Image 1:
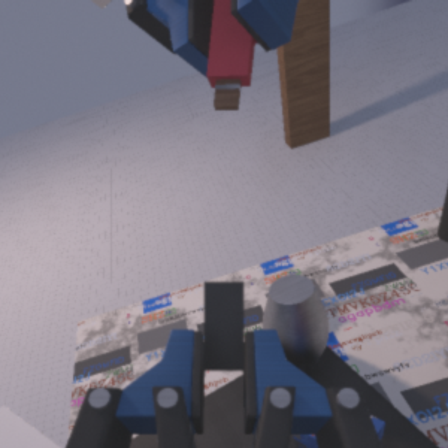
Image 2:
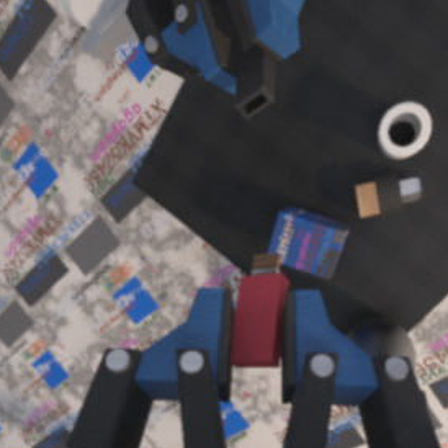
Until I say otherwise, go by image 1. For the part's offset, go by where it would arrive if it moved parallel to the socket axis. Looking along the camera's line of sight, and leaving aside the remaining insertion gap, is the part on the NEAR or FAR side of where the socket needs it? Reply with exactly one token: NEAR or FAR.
FAR
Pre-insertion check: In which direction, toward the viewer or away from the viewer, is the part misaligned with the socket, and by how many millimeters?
Away from the viewer, 8.8 mm
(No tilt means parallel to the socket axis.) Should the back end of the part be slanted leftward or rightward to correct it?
It should be slanted leftward.
